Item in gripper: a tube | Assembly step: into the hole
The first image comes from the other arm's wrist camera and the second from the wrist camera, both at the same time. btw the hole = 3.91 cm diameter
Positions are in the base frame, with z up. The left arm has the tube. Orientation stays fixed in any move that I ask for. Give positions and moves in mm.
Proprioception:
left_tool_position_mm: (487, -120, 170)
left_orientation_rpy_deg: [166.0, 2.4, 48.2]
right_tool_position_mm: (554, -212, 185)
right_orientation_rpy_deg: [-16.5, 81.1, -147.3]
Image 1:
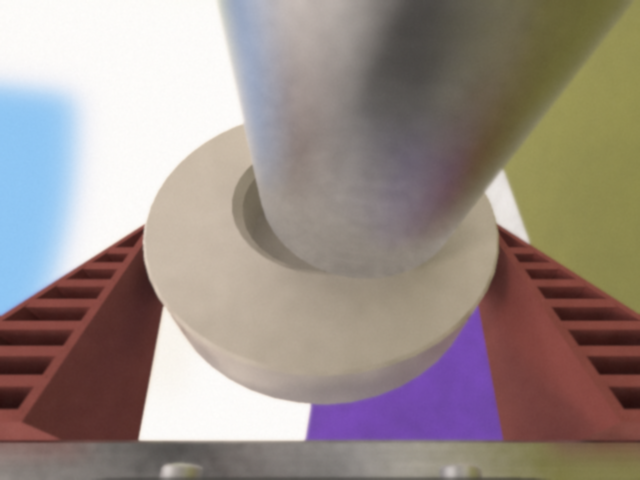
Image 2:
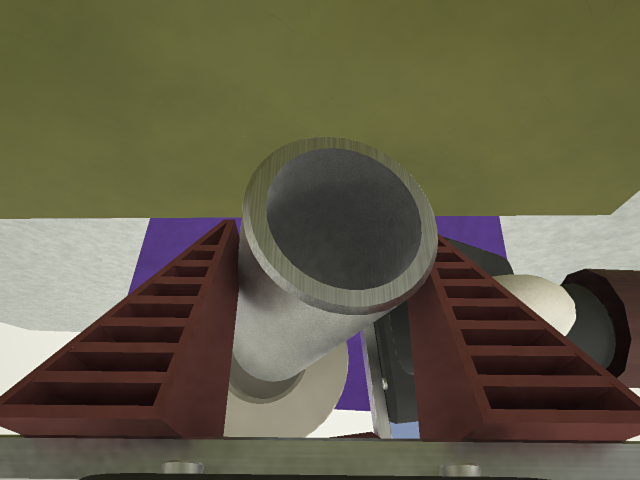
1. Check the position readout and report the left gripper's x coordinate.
487
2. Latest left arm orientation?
[166.0, 2.4, 48.2]
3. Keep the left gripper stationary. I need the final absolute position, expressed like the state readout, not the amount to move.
(487, -120, 170)
